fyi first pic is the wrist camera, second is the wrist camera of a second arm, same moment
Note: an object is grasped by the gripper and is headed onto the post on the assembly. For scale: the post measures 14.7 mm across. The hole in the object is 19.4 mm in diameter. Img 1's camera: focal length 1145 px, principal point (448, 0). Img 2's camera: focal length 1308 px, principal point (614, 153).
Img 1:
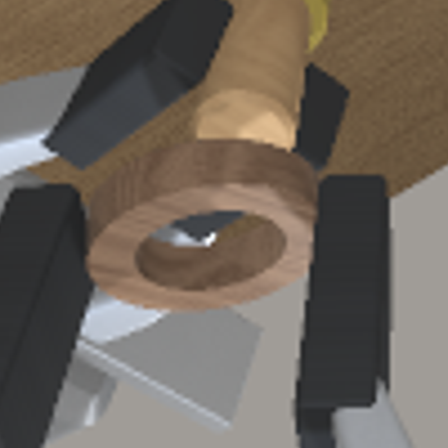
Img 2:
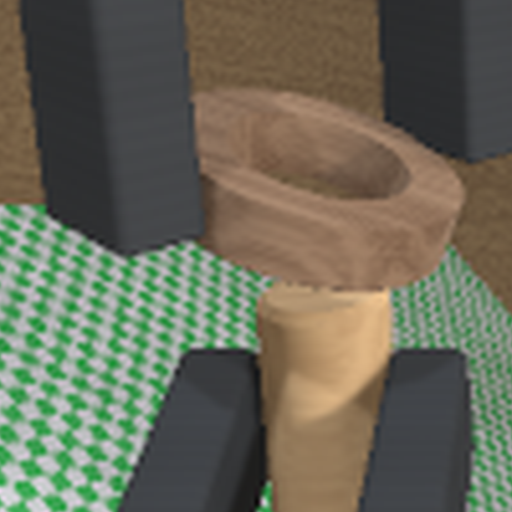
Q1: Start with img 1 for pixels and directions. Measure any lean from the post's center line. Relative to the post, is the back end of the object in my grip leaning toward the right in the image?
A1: Yes
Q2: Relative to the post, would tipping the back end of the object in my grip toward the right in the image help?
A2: No
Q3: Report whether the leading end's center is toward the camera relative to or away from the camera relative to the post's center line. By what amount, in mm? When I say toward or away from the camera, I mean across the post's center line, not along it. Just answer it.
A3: away, 3.9 mm
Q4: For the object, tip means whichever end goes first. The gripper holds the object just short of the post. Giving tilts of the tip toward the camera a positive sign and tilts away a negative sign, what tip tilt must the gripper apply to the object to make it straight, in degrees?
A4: -12.5°
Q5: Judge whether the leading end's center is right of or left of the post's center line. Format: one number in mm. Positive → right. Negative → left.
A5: -2.6
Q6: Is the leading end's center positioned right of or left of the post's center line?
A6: left
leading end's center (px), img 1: (207, 205)
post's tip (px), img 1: (242, 136)
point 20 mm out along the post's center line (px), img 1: (220, 238)
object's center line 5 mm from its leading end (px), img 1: (210, 237)
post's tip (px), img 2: (322, 290)
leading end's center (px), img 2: (302, 214)
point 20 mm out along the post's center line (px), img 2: (309, 115)
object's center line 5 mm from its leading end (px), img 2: (314, 172)
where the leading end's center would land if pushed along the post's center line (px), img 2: (308, 307)
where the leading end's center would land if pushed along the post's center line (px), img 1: (218, 154)
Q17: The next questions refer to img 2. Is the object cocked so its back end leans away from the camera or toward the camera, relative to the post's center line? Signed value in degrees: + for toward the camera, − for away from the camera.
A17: 8.1
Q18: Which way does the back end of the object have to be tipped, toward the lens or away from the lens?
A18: Away from the lens
